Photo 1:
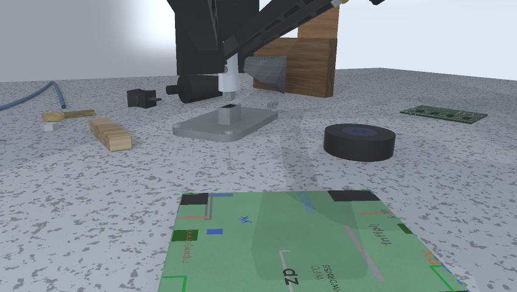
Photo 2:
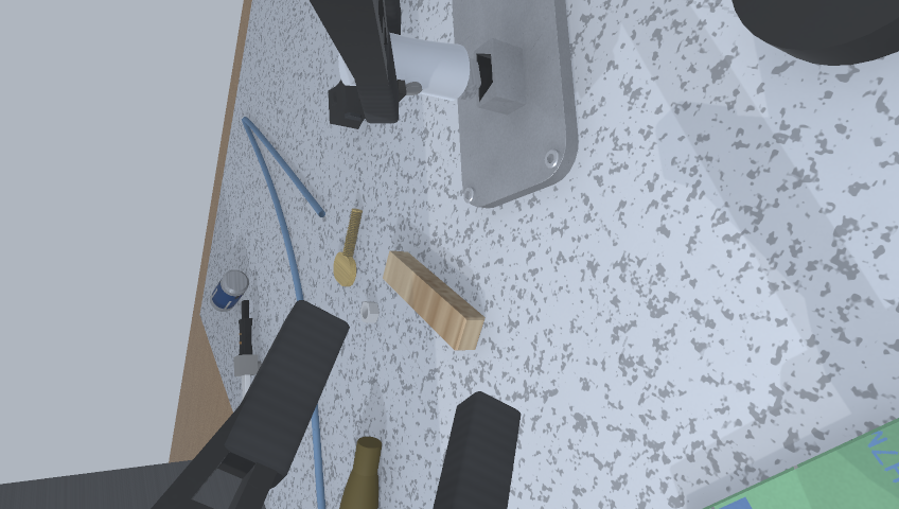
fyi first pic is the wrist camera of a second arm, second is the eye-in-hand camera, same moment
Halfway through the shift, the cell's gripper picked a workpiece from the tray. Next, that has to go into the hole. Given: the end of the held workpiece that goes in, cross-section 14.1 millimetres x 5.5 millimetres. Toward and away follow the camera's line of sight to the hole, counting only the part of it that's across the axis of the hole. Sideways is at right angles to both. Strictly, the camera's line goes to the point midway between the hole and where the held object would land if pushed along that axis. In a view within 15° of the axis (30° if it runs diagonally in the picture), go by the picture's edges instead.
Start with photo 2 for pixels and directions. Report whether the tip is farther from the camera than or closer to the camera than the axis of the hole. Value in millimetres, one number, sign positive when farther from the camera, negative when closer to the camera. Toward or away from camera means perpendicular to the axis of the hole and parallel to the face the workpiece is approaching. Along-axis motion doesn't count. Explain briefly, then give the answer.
Photo 2: tip at (475, 76), hole at (484, 73)
Photo 1: tip at (230, 99), hole at (229, 106)
Let g be the gap along the axis, d the offset away from photo 2's camera, and s the offset downward in photo 2
s ≈ 1.8 mm
In photo 2 it looks 2.4 mm out along the axis: 0.82 g + 0.57 d = 2.4
In photo 1 it looks 4.8 mm out along the axis: 0.98 g + 0.16 d - 0.09 s = 4.8
Solving: g = 5.7 mm, d = -4.0 mm
Final answer: -4.0
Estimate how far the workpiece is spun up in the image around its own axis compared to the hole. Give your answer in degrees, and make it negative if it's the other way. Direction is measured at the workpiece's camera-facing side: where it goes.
3
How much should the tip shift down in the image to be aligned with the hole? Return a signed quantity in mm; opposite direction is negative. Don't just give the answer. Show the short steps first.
Tip at (475, 76), hole at (484, 73)
Gap along the axis ≈ 5.7 mm
Pushed straight in, it lands at (489, 80)
Its miss has a component of 5.9 px down in the image
Scale that way ≈ 3.23 px/mm
Offset = 5.9 / 3.23 = 1.8 mm
Final answer: -1.8
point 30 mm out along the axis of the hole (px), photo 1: (229, 66)
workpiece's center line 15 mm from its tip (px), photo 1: (228, 80)
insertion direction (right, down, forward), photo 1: [-0.02, 0.96, 0.28]
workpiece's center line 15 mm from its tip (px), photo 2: (435, 69)
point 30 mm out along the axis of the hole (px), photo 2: (404, 49)
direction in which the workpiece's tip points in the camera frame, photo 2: [0.84, -0.02, 0.54]
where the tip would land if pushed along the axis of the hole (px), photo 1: (230, 107)
